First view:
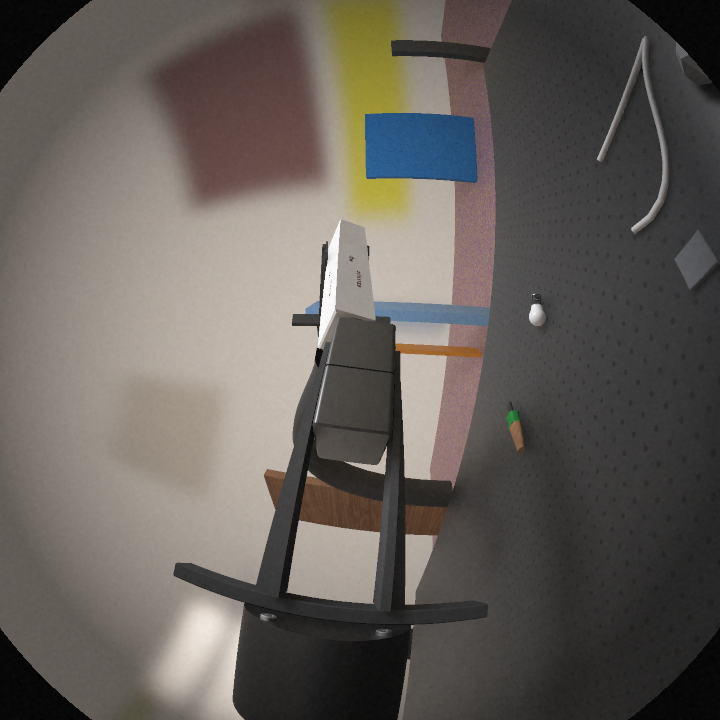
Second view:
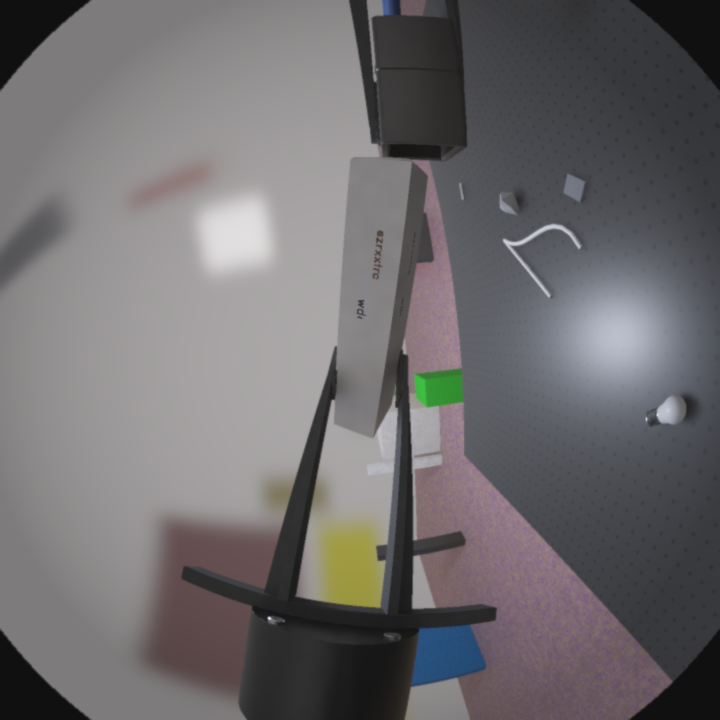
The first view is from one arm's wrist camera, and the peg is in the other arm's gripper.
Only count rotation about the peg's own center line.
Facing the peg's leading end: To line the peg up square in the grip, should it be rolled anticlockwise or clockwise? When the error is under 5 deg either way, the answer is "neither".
anticlockwise
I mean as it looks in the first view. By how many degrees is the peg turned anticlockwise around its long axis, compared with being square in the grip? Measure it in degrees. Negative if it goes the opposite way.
-18
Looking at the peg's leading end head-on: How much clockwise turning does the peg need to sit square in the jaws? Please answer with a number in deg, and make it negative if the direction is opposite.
-18
